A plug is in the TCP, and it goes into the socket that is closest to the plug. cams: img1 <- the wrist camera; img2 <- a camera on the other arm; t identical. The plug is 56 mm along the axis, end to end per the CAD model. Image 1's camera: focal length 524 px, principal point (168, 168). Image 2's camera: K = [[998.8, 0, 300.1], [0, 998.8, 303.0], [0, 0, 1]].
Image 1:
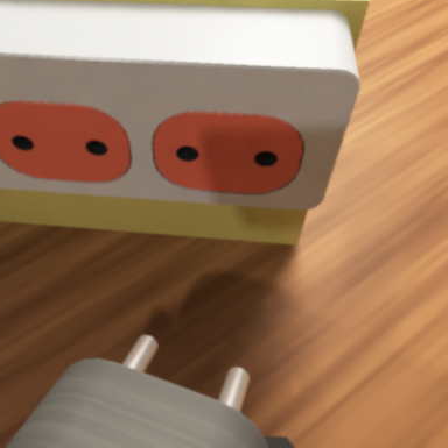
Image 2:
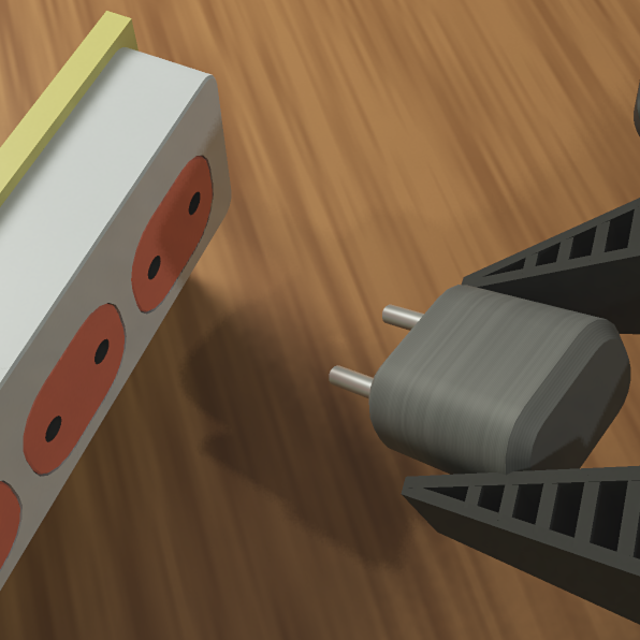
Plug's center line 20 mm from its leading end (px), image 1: (157, 433)
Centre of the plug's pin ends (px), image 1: (192, 358)
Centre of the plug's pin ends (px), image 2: (361, 343)
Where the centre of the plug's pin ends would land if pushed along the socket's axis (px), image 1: (207, 178)
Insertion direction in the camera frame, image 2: [-0.91, -0.34, 0.23]
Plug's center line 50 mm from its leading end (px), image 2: (556, 408)
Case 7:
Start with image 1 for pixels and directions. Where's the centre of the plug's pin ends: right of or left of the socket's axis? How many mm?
Left, 4 mm
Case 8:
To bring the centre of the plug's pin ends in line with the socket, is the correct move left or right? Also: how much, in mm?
Right, 4 mm
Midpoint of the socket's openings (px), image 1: (226, 156)
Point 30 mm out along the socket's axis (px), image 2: (297, 280)
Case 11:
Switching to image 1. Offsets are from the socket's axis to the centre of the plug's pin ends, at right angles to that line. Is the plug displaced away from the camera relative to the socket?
Yes
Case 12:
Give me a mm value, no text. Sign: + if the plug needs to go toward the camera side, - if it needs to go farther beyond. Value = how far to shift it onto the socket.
9
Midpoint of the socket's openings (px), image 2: (174, 234)
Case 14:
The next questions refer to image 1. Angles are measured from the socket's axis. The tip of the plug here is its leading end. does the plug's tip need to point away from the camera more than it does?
no
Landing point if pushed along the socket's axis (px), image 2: (171, 271)
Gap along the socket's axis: 47 mm
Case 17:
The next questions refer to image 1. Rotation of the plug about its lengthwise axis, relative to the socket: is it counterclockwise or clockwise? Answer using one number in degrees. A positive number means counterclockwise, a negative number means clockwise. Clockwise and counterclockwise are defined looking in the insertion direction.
-2.8
